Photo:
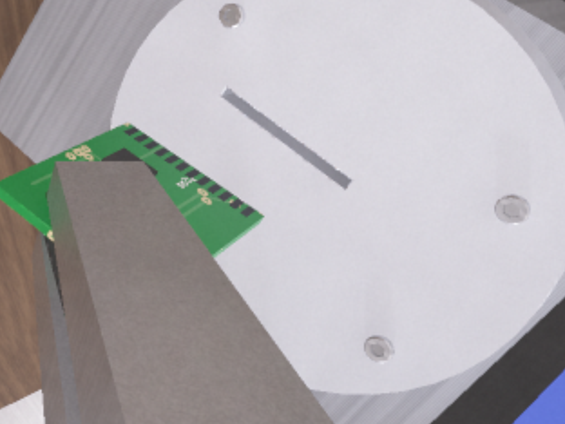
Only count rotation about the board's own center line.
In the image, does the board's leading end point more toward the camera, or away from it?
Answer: away
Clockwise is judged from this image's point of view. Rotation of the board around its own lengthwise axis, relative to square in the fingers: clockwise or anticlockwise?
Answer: clockwise
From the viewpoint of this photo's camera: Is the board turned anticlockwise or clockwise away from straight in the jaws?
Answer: clockwise
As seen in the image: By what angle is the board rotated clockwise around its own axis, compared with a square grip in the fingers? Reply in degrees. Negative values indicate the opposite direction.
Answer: 4
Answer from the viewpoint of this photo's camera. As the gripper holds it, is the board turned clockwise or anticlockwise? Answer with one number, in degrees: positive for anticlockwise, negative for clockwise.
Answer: -4
